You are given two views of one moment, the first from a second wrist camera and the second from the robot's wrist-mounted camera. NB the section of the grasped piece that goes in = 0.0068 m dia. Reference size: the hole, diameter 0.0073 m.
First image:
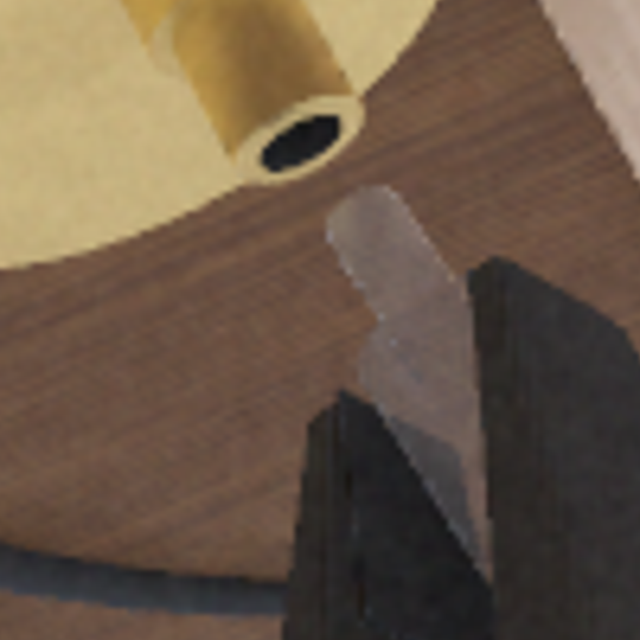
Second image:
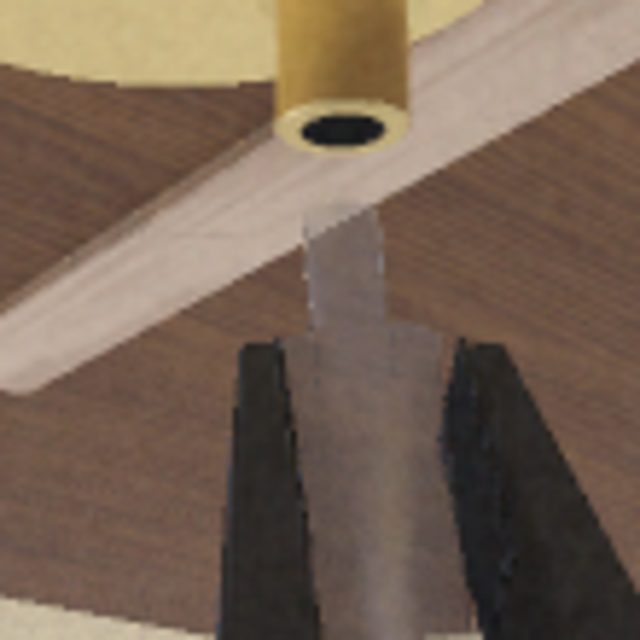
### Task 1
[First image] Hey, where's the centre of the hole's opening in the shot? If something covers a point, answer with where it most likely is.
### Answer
(301, 143)
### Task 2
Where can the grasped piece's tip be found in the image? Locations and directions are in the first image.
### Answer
(359, 211)
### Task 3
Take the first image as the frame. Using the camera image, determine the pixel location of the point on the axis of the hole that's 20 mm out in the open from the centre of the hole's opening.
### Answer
(409, 345)
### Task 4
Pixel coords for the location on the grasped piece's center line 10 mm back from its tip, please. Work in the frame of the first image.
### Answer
(421, 305)
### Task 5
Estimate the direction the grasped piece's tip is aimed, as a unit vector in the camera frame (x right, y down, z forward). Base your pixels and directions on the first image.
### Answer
[-0.43, -0.76, 0.48]
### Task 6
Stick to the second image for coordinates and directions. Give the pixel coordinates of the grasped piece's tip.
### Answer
(339, 214)
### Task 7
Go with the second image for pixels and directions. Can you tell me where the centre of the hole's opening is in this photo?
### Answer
(343, 131)
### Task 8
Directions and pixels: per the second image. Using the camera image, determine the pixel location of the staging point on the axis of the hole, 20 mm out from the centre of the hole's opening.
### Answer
(346, 347)
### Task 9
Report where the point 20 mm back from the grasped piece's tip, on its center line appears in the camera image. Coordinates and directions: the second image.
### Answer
(362, 432)
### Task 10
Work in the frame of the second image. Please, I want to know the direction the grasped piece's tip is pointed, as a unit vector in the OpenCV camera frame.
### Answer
[-0.05, -0.95, 0.32]
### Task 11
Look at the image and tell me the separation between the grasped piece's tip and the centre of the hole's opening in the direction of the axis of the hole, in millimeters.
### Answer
6.7
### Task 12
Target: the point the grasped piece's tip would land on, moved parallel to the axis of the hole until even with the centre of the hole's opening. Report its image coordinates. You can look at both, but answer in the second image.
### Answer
(338, 144)
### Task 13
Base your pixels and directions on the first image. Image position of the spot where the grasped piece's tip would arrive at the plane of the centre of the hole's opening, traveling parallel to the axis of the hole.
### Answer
(323, 146)
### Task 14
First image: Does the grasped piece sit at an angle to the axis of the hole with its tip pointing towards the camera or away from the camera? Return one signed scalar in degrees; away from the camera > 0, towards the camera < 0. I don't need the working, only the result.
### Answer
2
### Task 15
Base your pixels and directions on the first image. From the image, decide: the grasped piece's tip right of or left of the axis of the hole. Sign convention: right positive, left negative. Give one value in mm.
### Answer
1.5
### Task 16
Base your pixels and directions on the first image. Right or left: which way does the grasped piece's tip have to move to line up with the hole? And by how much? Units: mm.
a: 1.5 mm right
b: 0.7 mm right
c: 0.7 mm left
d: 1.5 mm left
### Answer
d
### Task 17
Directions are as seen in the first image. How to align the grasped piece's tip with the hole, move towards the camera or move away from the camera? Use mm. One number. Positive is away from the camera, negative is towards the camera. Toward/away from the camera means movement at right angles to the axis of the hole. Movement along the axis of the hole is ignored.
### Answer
-2.5
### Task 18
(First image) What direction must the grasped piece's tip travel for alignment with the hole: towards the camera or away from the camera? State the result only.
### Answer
Towards
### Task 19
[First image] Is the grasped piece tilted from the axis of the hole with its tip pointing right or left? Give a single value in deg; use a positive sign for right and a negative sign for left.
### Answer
-4
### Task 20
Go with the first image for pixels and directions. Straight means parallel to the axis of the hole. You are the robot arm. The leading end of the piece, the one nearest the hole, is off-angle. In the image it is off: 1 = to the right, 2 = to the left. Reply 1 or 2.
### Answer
2
